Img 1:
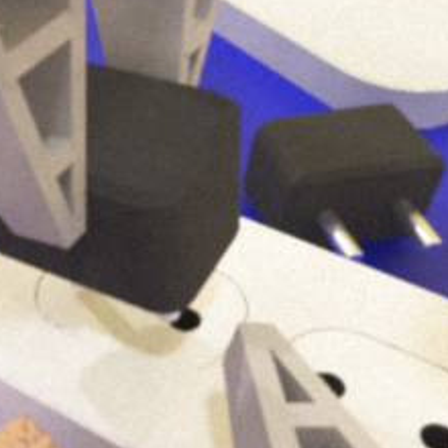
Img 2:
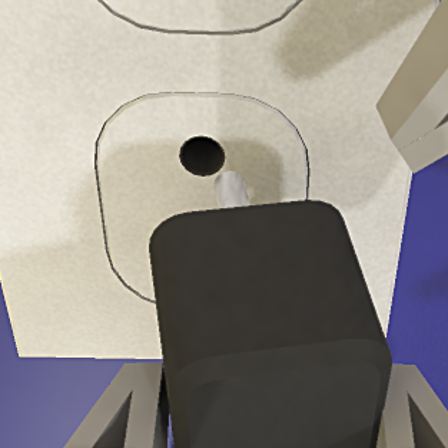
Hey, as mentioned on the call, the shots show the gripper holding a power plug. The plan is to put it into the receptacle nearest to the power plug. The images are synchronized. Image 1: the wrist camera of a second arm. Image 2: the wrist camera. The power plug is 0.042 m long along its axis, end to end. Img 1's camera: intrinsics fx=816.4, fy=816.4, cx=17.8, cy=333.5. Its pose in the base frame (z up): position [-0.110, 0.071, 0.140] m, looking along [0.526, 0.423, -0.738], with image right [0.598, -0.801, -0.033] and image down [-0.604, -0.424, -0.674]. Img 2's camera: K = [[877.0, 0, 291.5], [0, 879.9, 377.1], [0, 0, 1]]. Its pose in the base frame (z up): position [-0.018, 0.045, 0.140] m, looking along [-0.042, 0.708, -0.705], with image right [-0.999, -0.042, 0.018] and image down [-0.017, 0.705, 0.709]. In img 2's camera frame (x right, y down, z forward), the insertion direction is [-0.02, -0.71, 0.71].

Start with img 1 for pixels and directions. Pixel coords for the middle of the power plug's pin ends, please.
(122, 296)
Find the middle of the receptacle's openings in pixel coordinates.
(140, 298)
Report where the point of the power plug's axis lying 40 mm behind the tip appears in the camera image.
(92, 126)
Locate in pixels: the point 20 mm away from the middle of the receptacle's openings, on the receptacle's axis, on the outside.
(149, 215)
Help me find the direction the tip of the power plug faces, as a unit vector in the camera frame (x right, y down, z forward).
[0.21, 0.59, 0.78]
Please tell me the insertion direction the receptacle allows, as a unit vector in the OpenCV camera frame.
[0.03, 0.67, 0.74]
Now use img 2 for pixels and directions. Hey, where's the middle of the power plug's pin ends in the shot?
(230, 233)
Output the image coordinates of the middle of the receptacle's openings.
(204, 212)
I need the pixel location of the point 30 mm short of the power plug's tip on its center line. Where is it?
(264, 388)
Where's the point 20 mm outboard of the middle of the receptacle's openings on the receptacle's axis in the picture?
(196, 299)
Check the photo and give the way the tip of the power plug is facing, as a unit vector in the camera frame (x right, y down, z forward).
[-0.19, -0.76, 0.62]
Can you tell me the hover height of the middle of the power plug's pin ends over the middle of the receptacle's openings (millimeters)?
2.7 mm
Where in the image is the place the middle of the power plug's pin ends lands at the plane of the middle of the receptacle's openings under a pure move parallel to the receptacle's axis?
(230, 222)
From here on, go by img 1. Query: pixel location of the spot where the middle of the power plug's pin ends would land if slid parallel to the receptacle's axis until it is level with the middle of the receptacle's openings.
(121, 306)
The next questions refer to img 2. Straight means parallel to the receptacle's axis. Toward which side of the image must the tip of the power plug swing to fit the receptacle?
Right
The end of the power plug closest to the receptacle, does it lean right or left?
It leans left.
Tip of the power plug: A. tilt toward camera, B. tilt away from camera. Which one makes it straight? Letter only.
B
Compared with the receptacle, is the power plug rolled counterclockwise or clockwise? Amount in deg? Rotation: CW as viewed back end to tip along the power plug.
Counterclockwise, 1.2°
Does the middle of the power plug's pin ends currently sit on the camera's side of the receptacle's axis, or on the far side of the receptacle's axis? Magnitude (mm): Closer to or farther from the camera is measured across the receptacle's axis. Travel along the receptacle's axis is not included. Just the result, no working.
Far side, 1.4 mm
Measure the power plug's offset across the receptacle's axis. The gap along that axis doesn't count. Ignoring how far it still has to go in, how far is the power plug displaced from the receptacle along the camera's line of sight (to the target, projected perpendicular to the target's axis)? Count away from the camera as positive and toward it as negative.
+1.4 mm
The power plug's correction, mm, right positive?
-4.1 mm
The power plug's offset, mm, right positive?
4.1 mm
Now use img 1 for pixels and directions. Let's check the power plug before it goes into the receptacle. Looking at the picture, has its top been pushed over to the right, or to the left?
Left
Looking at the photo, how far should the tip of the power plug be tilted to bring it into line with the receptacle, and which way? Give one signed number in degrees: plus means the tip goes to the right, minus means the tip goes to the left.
-9.2°
